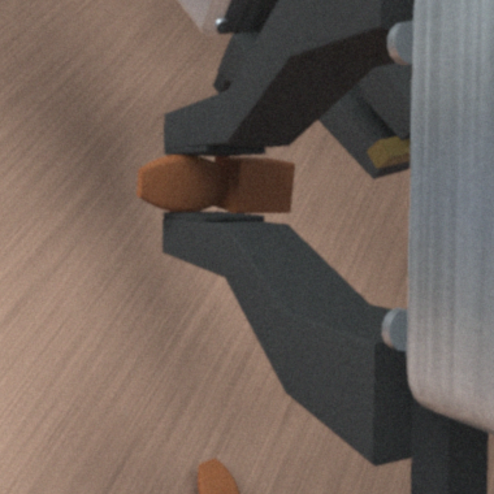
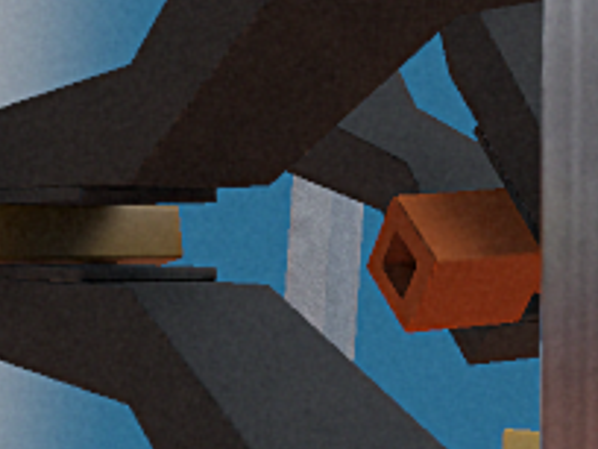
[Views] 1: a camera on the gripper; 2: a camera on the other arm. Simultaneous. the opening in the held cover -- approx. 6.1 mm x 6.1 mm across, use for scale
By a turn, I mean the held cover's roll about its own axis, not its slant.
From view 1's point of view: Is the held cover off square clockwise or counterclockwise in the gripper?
Clockwise
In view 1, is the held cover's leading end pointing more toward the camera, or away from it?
Away
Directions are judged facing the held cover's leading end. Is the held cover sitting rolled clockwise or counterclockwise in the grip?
Counterclockwise
